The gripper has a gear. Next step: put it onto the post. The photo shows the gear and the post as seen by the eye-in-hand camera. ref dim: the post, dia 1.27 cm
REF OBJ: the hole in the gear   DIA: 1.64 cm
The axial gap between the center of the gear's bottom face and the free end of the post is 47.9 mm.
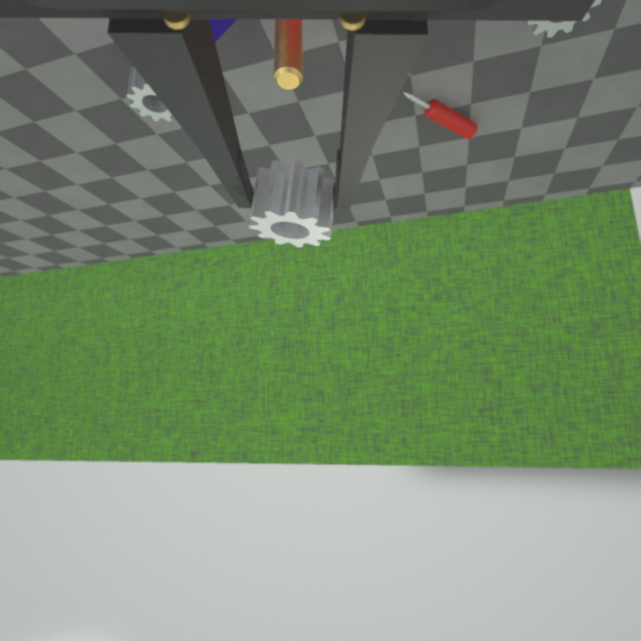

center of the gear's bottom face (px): (296, 183)
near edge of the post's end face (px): (288, 72)
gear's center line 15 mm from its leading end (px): (292, 216)
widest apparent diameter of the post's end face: 22 px
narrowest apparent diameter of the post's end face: 17 px
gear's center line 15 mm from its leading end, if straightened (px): (296, 216)
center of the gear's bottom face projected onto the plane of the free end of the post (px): (296, 86)
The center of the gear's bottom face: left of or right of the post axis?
right
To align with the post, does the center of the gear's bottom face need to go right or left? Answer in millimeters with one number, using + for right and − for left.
-3.7
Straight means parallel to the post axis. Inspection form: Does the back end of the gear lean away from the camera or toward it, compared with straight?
The back end leans 2° away from the camera.
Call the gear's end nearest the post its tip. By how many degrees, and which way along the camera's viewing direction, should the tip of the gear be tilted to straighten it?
2° away from the camera
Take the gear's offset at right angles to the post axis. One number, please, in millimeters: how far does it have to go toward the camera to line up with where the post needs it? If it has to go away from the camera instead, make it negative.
+2.9 mm
